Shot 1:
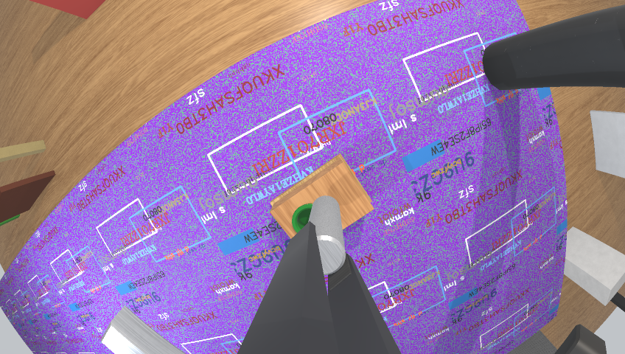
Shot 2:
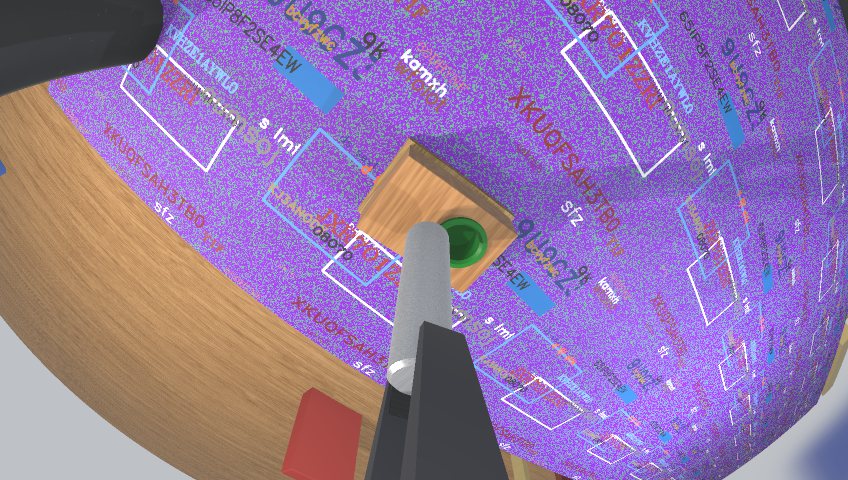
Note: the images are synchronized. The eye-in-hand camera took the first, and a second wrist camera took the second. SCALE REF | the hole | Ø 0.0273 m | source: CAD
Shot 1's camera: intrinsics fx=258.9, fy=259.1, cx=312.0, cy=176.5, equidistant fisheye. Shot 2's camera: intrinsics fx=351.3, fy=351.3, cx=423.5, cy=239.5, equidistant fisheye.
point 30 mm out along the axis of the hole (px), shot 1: (309, 234)
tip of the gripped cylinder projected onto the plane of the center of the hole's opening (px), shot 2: (427, 232)
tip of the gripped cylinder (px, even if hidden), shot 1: (325, 208)
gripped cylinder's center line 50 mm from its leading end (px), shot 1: (324, 225)
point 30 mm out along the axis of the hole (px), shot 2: (464, 269)
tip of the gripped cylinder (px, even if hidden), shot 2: (427, 238)

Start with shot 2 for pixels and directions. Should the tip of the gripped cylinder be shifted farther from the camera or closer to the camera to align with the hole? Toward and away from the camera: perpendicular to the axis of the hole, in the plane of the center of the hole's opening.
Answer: farther

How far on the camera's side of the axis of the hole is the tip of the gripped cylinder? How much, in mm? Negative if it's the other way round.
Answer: 12
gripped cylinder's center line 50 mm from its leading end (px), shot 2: (424, 291)

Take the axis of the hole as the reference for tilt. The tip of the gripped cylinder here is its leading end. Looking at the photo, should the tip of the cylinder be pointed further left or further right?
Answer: It should be pointed further left.
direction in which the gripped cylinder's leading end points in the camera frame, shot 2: [0.04, -0.54, 0.84]
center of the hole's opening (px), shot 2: (459, 244)
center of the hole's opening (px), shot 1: (310, 221)
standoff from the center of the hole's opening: 8 mm

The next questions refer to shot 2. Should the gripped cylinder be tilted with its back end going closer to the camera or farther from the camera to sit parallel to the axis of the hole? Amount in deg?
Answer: closer, 4.3°
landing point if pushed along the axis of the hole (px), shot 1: (325, 205)

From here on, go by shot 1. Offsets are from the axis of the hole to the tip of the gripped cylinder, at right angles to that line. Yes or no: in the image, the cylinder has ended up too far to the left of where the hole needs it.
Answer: No

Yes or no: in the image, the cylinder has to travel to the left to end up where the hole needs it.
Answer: Yes
